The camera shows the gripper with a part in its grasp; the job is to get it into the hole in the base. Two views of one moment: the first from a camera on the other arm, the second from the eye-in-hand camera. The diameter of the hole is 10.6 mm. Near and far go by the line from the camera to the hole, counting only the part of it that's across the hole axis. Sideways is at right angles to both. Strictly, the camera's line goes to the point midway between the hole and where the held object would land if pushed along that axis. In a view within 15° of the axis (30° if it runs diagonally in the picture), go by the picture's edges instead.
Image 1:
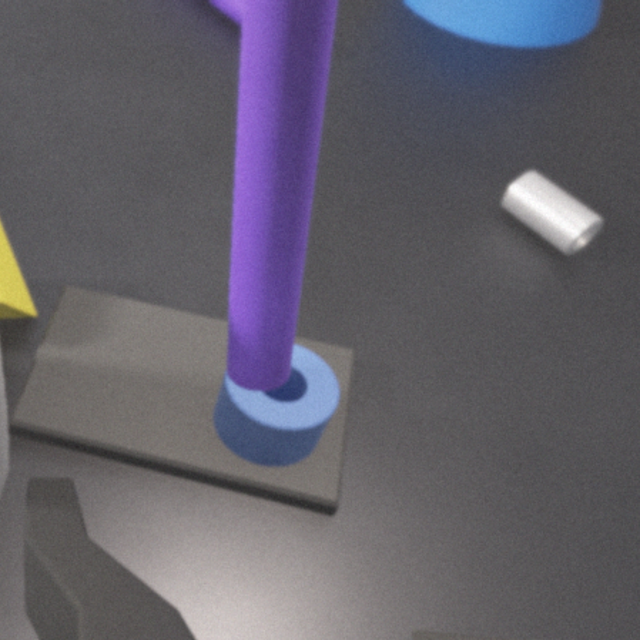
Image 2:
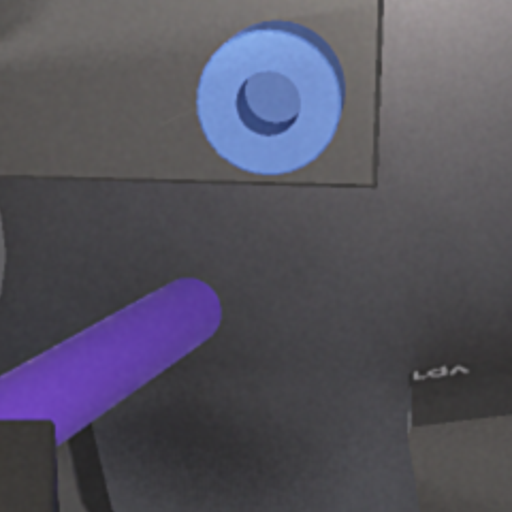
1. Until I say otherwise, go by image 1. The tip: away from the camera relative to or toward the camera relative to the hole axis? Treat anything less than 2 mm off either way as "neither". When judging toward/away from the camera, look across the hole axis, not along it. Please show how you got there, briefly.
Tip at [258, 369], hole at [282, 382]
Gap along the axis ≈ 30.9 mm
Pushed straight in, it lands at [221, 473]
Its miss has a component of 105.5 px toward the camera
Scale that way ≈ 3.94 px/mm
Offset = 105.5 / 3.94 = 26.8 mm
So: toward
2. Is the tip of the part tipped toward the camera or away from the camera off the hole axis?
toward
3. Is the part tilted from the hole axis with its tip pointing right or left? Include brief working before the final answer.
Tip at [258, 369]
50 mm back along its center line: [285, 48]
If it were straight, that would be at [362, 75]
The difference has a component of 82.8 px left
At about 9.07 px/mm, that's 82.8 / 9.07 = 9.1 mm
Its rear end leans asin(9.1 / 50) = 10° that way, so its tip points right
So: right
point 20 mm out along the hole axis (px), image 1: [309, 315]
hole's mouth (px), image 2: [268, 103]
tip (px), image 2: [189, 310]
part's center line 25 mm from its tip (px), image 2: [127, 349]
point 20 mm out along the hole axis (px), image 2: [254, 125]
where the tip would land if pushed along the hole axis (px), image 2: [217, 255]
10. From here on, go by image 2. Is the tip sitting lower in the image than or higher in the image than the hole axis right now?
lower
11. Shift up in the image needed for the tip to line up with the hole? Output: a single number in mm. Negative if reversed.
+25.9
